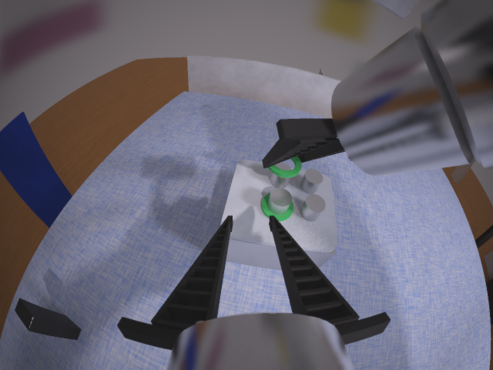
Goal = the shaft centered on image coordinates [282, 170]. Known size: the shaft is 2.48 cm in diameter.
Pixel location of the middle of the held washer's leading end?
(283, 164)

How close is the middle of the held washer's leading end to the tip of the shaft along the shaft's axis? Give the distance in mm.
25 mm

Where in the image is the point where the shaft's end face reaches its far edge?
(284, 163)

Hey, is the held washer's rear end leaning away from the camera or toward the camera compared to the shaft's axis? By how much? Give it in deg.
0°

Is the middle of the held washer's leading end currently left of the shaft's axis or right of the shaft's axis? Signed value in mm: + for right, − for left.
-1

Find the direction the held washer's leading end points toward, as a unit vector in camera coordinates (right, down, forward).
[-0.08, 0.62, 0.78]

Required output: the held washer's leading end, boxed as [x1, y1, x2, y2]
[266, 152, 300, 177]

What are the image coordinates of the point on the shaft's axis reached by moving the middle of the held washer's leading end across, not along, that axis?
(287, 155)

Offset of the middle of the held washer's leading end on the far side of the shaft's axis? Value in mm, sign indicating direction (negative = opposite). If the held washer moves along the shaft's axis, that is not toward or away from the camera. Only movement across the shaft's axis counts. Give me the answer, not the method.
-15

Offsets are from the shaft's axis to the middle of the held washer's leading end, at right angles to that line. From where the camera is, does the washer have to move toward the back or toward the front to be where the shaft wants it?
back
